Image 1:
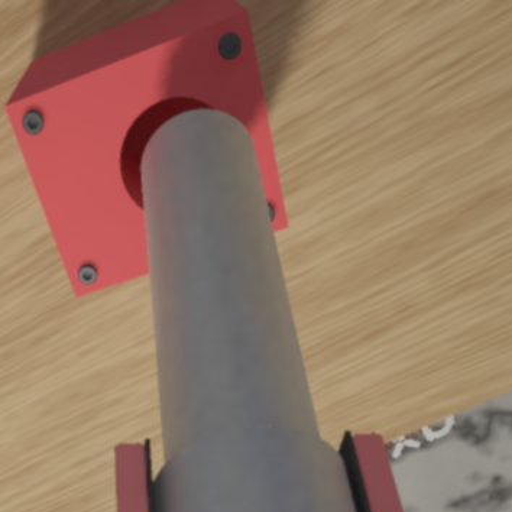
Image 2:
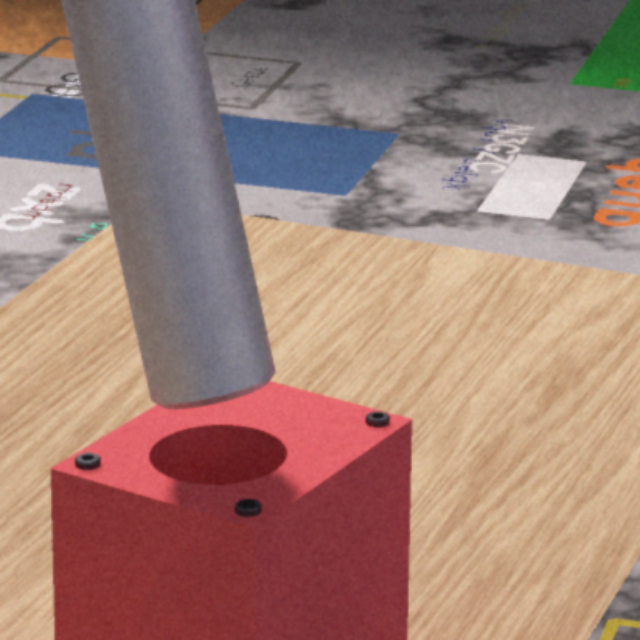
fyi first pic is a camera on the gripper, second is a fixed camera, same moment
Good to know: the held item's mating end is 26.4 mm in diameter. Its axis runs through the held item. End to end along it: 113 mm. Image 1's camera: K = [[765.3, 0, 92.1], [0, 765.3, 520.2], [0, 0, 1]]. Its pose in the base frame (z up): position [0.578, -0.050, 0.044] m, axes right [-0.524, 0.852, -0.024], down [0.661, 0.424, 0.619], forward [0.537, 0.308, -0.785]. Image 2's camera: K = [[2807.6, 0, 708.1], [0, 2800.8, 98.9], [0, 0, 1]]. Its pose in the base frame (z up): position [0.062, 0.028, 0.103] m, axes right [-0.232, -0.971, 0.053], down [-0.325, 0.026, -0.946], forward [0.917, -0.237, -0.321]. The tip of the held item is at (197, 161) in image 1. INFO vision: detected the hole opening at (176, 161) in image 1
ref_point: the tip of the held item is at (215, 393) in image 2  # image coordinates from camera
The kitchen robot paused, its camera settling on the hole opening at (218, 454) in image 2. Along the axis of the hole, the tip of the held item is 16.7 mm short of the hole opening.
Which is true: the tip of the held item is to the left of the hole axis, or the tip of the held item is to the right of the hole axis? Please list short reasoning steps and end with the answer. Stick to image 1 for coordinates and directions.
Tip at (197, 161), hole at (176, 161)
Gap along the axis ≈ 16.7 mm
Pushed straight in, it lands at (191, 144)
Its miss has a component of 13.7 px right
Scale that way ≈ 3.96 px/mm
Offset = 13.7 / 3.96 = 3.5 mm
Final answer: right
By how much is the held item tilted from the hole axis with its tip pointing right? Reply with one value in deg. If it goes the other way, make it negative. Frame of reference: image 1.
-2
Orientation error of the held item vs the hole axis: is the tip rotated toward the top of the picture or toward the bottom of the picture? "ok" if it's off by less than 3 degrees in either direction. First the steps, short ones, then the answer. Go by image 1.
Tip at (197, 161)
50 mm back along its center line: (218, 305)
If it were straight, that would be at (219, 229)
The difference has a component of 80.1 px toward the bottom of the picture
At about 5.22 px/mm, that's 80.1 / 5.22 = 15.3 mm
Its rear end leans asin(15.3 / 50) = 18° that way, so its tip points toward the top of the picture
Final answer: up
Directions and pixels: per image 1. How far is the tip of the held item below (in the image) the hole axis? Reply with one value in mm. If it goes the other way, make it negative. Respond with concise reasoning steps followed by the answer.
Tip at (197, 161), hole at (176, 161)
Gap along the axis ≈ 16.7 mm
Pushed straight in, it lands at (191, 144)
Its miss has a component of 16.4 px toward the top of the picture
Scale that way ≈ 4.29 px/mm
Offset = 16.4 / 4.29 = 3.8 mm
Final answer: -3.8
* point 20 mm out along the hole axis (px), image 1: (181, 182)
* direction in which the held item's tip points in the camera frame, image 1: [-0.01, -0.83, 0.56]
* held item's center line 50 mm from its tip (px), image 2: (164, 161)
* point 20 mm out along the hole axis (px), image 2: (218, 368)
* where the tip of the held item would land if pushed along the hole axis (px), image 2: (215, 464)
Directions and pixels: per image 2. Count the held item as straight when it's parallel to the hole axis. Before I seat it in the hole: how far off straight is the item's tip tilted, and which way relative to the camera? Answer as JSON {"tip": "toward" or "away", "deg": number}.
{"tip": "toward", "deg": 14}
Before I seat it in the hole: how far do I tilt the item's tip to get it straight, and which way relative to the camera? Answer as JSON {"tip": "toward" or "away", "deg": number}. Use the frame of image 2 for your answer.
{"tip": "away", "deg": 14}
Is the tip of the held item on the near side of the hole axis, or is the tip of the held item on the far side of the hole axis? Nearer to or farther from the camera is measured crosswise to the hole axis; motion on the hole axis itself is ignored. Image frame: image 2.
near side
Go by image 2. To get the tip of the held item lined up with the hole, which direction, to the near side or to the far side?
far side
